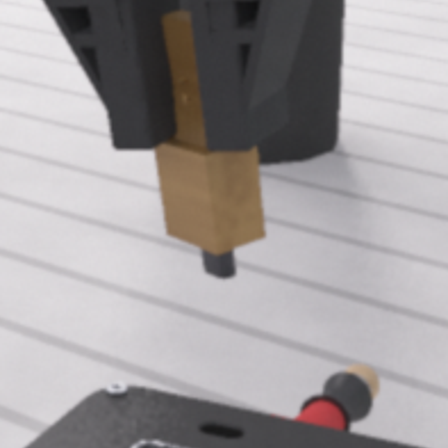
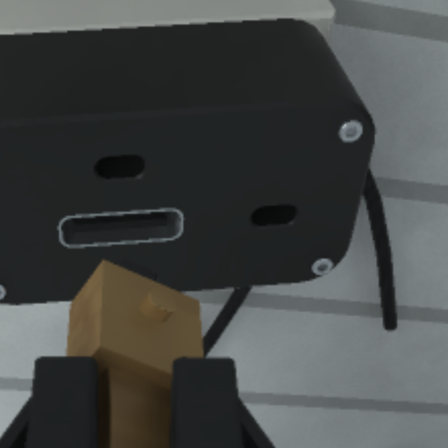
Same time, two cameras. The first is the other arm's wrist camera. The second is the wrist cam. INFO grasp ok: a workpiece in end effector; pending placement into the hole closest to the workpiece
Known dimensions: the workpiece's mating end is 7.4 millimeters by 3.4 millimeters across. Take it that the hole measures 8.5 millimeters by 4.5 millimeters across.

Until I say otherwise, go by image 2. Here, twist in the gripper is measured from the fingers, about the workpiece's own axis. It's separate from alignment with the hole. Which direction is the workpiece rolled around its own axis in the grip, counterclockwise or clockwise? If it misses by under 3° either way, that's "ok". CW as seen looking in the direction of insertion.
clockwise
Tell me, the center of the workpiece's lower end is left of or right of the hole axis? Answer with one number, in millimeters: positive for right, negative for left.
-1
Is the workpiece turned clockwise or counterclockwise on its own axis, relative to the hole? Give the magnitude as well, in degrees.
30° clockwise
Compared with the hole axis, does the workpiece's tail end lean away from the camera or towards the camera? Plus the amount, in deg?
1° away
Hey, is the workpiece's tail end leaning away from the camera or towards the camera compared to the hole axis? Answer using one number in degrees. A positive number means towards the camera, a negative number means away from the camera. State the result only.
-1
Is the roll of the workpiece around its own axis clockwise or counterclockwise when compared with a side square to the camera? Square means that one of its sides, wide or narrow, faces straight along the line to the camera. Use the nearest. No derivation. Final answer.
clockwise
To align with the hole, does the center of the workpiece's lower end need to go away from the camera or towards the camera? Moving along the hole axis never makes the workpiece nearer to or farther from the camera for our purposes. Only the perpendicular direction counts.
away
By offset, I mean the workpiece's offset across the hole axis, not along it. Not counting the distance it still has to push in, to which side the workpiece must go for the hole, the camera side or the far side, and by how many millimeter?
To the far side, 2 mm.
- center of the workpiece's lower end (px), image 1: (220, 273)
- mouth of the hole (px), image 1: (221, 429)
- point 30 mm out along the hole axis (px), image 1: (221, 270)
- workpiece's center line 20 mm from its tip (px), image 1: (204, 152)
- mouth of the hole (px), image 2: (120, 168)
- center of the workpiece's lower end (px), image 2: (134, 271)
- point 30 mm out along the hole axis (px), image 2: (141, 284)
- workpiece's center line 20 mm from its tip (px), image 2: (134, 376)
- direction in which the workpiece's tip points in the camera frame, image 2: [0.02, -0.74, 0.68]
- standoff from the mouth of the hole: 29 mm
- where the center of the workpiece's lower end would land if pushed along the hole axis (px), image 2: (115, 161)
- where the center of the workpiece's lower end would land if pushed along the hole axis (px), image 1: (220, 425)
